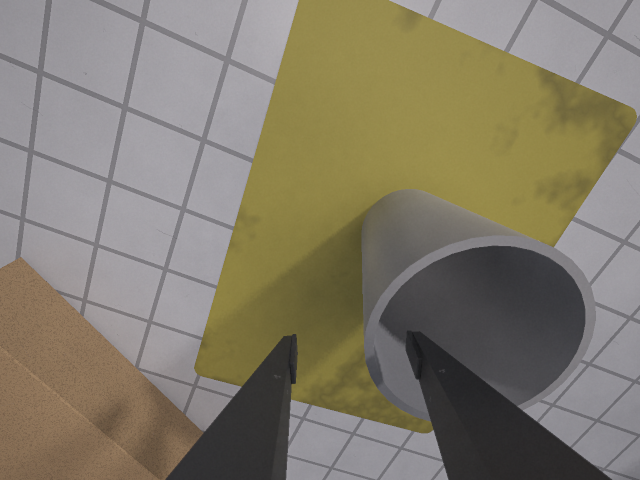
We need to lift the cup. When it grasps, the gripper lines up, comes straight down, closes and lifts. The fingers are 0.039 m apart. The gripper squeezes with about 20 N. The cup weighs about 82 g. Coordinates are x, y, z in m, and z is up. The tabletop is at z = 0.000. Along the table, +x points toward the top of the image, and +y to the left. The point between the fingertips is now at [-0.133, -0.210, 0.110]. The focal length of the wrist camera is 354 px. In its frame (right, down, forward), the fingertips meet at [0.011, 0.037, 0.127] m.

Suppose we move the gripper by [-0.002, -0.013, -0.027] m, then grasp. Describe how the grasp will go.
It's held firmly, and lifts cleanly.
